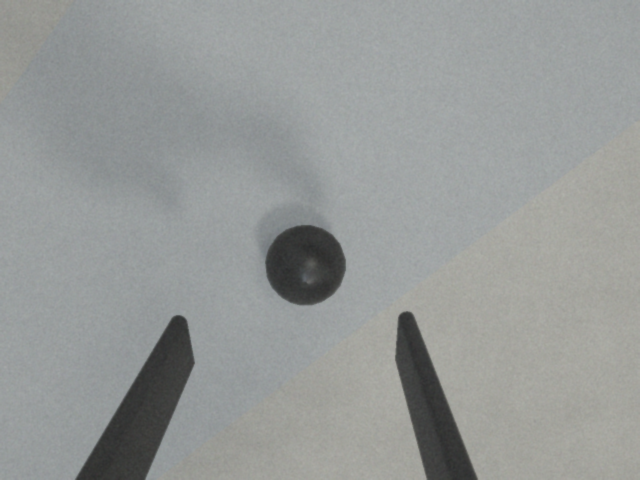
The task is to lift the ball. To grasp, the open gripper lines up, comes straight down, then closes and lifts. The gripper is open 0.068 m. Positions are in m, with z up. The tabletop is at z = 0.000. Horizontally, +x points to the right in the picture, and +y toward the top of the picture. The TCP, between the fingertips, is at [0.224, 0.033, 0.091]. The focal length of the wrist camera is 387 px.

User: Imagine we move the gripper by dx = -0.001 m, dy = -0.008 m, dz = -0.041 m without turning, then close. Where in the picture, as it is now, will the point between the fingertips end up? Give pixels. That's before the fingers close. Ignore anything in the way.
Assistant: [298, 294]

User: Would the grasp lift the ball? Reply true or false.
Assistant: false

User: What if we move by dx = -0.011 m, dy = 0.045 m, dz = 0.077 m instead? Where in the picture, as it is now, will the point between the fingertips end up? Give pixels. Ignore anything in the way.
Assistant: [136, 449]
